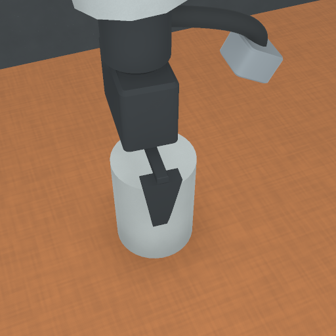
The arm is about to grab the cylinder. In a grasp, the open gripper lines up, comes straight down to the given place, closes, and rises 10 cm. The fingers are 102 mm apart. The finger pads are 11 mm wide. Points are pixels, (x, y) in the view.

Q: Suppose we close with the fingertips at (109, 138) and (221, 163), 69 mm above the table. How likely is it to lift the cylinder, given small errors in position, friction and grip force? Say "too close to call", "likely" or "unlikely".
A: too close to call
